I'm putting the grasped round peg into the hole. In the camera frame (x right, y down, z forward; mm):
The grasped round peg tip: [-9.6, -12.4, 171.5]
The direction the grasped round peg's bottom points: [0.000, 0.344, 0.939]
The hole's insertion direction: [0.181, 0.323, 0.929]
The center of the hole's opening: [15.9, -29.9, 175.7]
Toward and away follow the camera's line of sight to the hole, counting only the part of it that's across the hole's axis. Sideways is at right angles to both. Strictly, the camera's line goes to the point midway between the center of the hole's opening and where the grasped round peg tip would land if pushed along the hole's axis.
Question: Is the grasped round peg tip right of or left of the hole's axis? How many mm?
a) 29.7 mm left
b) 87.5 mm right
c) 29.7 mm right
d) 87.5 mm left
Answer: a
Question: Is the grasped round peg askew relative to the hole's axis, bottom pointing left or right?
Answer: Left
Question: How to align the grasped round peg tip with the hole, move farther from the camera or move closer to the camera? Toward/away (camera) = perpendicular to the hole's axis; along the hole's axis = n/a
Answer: Farther
